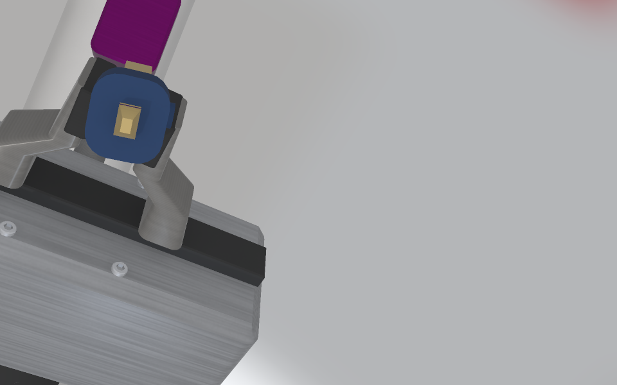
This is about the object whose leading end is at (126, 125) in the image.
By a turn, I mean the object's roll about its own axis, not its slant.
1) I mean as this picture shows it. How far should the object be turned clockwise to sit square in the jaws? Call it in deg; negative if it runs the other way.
12
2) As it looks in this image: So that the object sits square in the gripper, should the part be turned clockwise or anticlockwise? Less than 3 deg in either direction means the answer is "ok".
Clockwise
